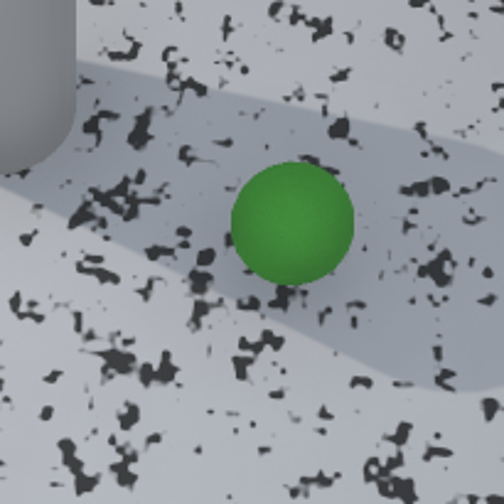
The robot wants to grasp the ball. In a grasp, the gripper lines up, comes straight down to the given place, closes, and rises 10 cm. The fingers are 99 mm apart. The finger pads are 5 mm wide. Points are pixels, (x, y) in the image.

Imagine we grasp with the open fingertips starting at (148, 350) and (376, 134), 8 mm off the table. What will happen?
It's held firmly, and lifts cleanly.
